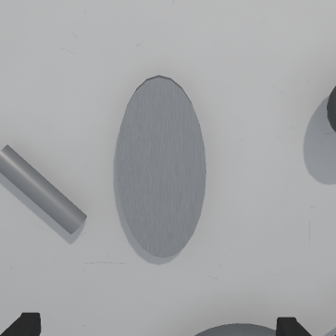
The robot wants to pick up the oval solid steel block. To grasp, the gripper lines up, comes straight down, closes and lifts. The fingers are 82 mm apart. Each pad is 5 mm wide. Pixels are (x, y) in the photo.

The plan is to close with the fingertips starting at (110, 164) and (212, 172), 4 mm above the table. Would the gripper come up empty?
No
